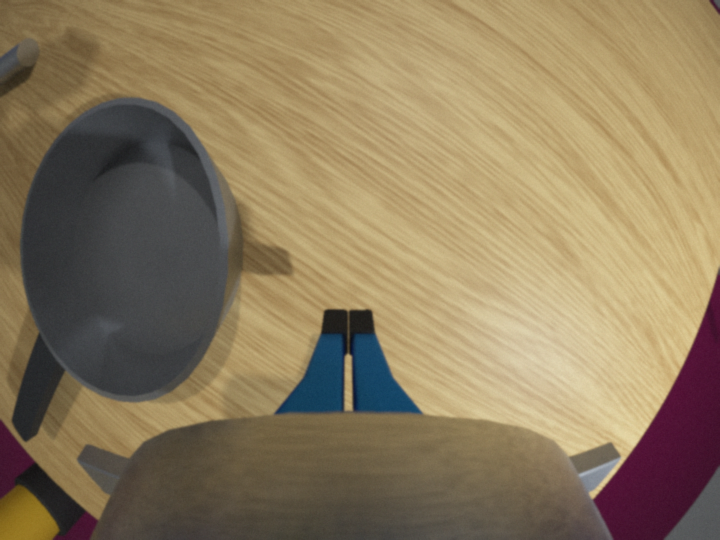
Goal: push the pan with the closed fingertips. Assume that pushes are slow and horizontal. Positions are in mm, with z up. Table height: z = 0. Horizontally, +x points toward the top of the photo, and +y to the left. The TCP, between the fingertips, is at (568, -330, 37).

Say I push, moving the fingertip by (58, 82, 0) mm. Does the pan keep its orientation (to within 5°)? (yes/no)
no

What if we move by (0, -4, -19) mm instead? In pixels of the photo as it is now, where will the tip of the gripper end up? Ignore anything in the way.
(358, 310)

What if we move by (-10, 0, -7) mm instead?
(348, 341)

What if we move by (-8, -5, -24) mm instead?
(359, 325)
